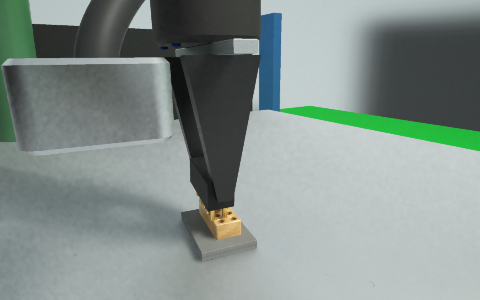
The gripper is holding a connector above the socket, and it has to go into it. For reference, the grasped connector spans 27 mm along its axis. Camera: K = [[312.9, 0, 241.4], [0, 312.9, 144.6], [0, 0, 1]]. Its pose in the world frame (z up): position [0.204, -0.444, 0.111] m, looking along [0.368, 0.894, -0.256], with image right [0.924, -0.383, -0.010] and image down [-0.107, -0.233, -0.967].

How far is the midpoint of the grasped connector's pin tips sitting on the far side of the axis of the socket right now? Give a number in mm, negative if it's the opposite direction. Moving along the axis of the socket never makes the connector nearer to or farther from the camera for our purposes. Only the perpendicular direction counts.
1.8
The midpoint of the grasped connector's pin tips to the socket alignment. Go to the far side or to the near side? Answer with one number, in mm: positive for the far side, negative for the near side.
-1.8
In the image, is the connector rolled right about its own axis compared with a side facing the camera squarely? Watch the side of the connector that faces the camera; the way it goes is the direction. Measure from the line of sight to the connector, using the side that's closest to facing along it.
yes
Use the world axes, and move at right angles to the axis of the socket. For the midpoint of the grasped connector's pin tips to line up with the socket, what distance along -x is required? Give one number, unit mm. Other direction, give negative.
-4.2
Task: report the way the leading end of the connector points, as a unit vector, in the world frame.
[0.00, 0.11, -0.99]
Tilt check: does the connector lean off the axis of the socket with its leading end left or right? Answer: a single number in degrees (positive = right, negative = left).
-2
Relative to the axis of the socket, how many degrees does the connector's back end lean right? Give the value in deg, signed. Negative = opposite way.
2
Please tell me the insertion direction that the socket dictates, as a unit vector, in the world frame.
[0.00, 0.00, -1.00]
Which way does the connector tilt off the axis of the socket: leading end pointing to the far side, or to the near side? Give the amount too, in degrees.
far side, 6 degrees
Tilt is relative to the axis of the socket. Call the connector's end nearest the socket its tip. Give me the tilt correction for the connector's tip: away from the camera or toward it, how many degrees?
Toward the camera, 6°
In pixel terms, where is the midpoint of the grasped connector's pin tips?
(211, 205)
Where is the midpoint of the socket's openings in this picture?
(218, 209)
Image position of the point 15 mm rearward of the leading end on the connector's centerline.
(210, 185)
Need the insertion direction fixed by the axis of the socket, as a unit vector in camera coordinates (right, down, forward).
[0.01, 0.97, 0.26]
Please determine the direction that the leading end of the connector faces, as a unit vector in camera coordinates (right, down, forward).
[-0.03, 0.93, 0.35]
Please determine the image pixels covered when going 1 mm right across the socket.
1.5
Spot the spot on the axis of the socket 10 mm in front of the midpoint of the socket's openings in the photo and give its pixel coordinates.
(218, 195)
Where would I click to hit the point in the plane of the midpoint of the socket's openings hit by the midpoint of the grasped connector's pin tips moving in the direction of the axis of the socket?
(211, 208)
